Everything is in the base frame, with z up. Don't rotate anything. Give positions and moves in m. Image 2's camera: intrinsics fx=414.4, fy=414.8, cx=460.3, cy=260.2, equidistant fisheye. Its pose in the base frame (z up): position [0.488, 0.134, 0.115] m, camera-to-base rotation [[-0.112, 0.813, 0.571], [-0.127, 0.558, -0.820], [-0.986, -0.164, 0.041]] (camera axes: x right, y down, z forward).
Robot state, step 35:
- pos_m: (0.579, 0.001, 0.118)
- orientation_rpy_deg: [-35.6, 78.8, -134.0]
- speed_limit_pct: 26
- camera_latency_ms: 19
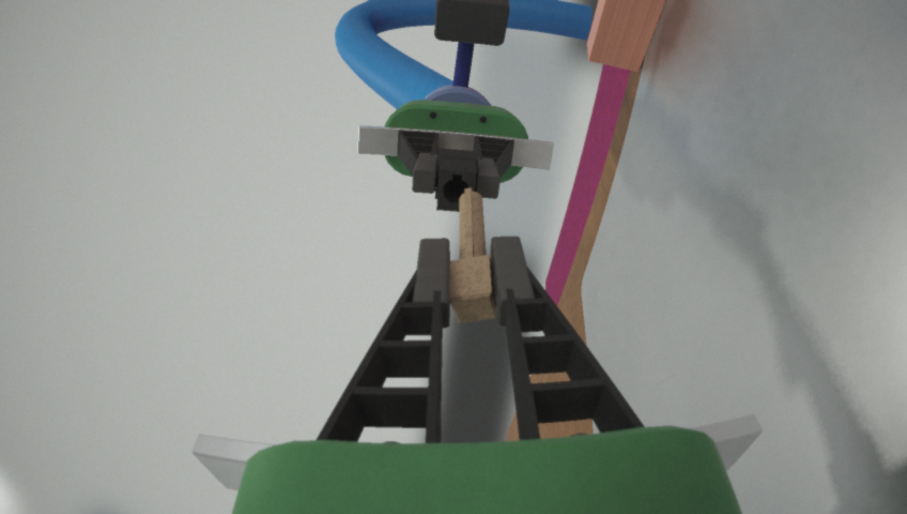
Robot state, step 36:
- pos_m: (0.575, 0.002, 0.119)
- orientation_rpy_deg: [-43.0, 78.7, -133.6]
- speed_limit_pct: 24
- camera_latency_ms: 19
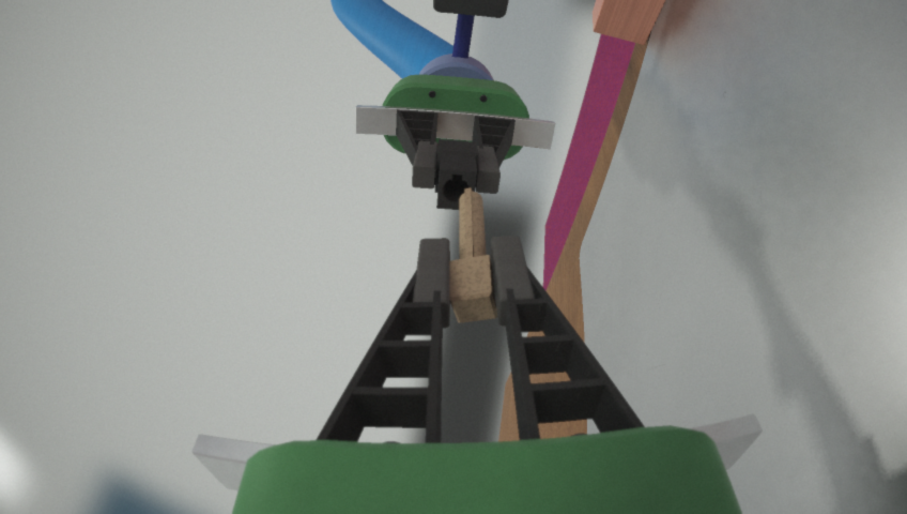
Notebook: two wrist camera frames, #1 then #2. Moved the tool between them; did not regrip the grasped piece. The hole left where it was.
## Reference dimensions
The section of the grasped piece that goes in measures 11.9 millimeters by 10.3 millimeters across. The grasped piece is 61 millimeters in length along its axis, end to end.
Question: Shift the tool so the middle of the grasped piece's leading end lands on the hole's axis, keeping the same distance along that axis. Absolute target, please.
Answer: (0.573, 0.003, 0.126)
